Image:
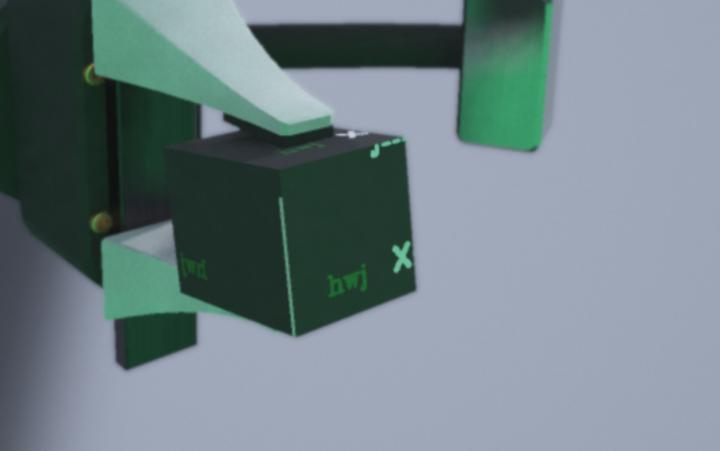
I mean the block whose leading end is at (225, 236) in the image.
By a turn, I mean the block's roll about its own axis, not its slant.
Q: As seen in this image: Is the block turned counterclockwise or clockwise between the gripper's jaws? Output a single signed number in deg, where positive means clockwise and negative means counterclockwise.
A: -11

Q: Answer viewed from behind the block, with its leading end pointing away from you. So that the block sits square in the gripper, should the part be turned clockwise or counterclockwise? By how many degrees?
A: 11° counterclockwise

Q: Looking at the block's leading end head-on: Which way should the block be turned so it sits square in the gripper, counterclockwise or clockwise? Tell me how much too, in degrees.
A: 11° clockwise
